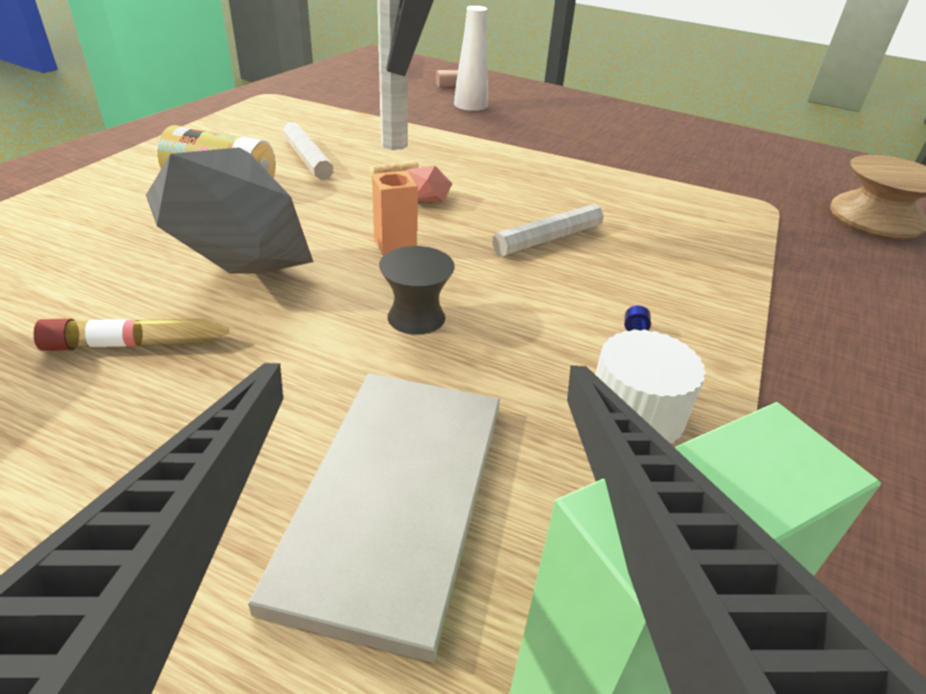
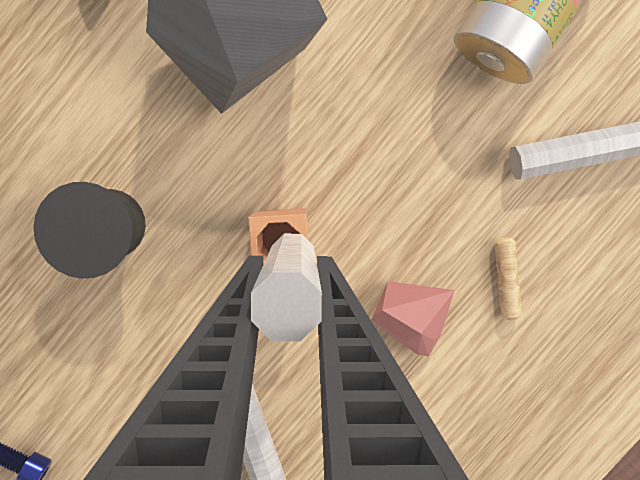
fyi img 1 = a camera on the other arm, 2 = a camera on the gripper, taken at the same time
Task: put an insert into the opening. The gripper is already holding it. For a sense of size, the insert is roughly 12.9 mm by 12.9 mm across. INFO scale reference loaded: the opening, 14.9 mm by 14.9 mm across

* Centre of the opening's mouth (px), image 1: (394, 179)
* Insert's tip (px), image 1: (394, 145)
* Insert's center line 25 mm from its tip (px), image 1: (393, 95)
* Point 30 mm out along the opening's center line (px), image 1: (393, 122)
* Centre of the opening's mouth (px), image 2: (279, 244)
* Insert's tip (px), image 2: (292, 254)
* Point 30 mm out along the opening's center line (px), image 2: (275, 256)
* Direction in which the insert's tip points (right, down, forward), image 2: [-0.03, -0.10, 0.99]
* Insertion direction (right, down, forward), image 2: [-0.03, -0.10, 0.99]
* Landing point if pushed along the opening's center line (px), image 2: (293, 247)
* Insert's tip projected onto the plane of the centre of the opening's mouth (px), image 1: (394, 175)
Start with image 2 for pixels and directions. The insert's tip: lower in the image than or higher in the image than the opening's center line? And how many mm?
1.2 mm lower
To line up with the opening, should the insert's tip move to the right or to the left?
Left
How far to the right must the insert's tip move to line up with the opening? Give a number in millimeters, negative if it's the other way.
-4.9
